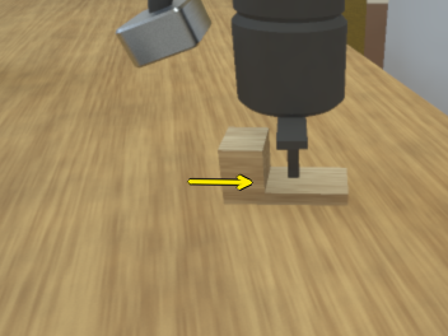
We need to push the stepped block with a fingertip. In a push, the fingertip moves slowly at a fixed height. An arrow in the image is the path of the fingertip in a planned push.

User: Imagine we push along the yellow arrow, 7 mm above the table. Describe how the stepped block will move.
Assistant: It slides along with almost no turn.
